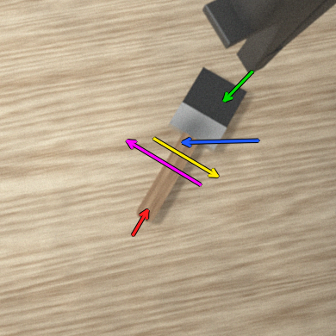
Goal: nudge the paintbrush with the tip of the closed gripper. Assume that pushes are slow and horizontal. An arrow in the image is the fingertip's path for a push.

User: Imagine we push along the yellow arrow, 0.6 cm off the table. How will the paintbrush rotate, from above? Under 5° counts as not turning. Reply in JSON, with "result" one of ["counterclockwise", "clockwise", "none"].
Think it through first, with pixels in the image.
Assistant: The push goes from [154, 138] to [217, 176].
In the image, it goes mostly right.
The center of mass is at [192, 133].
The push's line passes below the center of mass.
Pushing right, below the center of mass, turns it counterclockwise.
Answer: {"result": "counterclockwise"}
